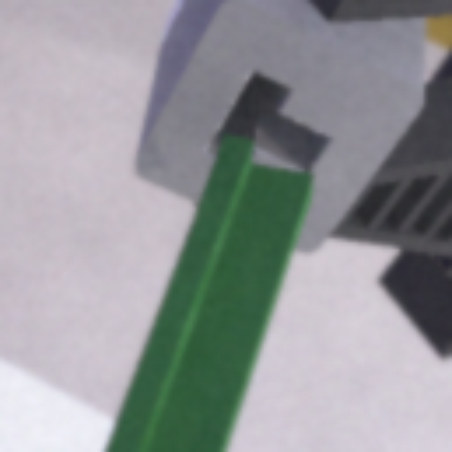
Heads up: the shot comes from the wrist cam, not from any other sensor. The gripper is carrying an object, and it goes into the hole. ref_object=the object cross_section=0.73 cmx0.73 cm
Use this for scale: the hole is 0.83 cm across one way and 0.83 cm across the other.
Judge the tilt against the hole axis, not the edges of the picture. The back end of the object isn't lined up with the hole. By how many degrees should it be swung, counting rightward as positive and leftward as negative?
+9°
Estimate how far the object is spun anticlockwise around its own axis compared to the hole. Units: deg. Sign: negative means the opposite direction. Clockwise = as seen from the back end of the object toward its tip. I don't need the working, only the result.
+25
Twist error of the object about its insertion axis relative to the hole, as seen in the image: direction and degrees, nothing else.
counterclockwise 25°
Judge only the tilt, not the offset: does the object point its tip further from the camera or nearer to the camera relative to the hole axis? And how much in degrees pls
nearer, 10°
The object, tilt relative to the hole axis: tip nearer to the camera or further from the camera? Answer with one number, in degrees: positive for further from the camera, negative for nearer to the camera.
-10
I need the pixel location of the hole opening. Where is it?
(273, 135)
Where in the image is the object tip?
(268, 178)
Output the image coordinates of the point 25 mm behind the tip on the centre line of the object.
(179, 427)
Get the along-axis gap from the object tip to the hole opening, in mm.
5.9 mm
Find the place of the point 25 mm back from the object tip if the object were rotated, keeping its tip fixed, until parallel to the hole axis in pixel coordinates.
(241, 394)
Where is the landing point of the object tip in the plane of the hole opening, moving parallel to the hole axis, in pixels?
(273, 135)
